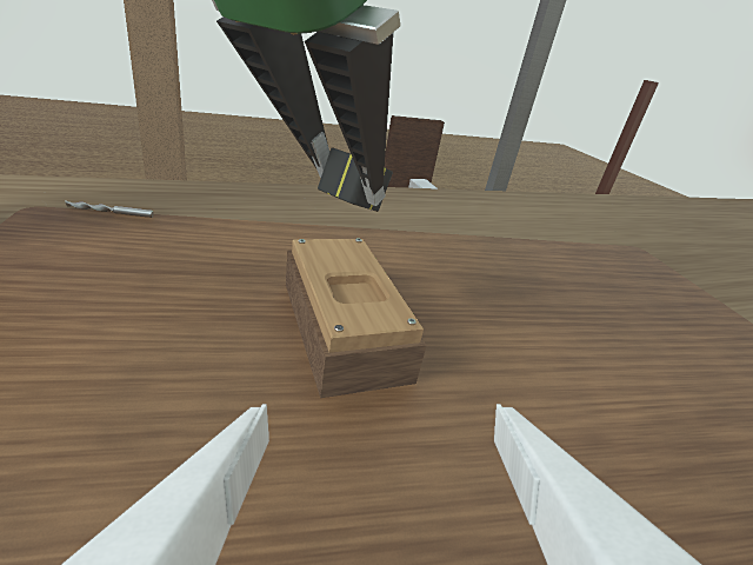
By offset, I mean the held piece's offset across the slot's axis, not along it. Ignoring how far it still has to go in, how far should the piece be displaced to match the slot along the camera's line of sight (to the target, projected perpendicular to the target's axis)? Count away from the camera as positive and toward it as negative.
-15.4 mm

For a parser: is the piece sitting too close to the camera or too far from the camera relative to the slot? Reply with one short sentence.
It is too far from the camera.

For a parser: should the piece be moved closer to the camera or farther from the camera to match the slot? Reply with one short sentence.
It should be moved closer to the camera.

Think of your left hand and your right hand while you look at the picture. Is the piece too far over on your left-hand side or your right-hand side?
It's too far over on the left-hand side.

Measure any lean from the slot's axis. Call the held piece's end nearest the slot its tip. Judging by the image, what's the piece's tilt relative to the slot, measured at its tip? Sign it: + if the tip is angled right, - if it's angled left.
-12°

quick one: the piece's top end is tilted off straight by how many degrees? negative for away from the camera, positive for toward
-18°

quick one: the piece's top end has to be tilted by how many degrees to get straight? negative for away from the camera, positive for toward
+18°

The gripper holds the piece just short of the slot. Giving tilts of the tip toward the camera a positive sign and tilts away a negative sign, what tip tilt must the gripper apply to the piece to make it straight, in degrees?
-18°
